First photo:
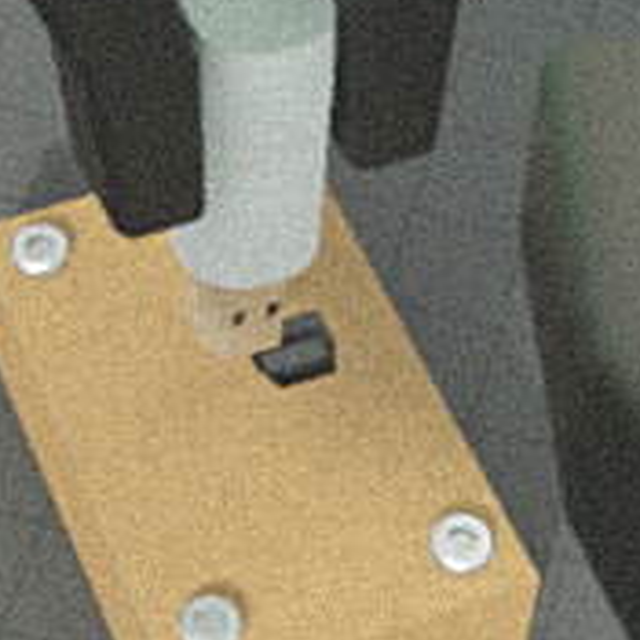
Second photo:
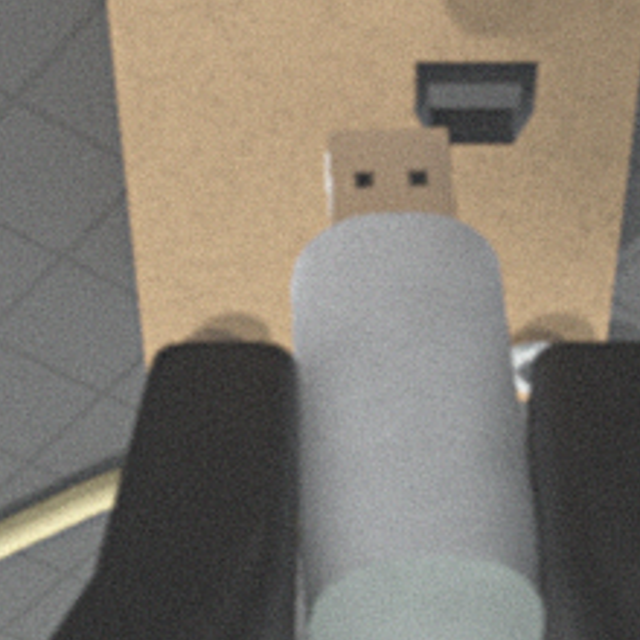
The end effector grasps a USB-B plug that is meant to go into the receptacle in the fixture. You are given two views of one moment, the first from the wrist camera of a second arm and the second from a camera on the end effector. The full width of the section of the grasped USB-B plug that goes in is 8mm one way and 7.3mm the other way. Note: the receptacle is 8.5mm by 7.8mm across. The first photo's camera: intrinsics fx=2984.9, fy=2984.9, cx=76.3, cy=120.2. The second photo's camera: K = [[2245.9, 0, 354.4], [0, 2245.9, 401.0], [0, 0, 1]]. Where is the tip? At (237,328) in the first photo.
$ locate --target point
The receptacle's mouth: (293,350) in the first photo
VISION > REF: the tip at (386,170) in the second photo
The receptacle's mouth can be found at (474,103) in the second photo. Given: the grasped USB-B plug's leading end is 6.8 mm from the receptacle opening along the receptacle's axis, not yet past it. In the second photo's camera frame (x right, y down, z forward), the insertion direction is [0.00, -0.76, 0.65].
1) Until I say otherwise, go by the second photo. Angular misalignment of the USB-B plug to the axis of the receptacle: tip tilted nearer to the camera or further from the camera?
Further
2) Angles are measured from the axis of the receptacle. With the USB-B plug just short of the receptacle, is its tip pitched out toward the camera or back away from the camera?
Back away from the camera
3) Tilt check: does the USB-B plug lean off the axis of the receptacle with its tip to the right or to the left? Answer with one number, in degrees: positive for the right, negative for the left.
-3
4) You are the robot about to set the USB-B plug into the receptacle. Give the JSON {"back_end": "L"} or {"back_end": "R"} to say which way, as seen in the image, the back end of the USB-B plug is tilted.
{"back_end": "R"}
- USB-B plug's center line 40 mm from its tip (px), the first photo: (258,16)
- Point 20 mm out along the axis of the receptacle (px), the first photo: (306,225)
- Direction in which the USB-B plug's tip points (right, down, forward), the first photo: [-0.01, 0.72, 0.69]
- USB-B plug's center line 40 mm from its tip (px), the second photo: (424,614)
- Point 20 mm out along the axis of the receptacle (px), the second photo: (485,313)
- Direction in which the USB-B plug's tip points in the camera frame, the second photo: [-0.04, -0.69, 0.73]
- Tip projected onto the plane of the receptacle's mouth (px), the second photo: (385,103)
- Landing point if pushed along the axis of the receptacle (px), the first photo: (234,368)
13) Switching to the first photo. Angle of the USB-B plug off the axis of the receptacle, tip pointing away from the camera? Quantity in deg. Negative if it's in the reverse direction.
-7
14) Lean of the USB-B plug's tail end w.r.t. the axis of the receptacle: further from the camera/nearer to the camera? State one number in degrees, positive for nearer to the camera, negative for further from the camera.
-7
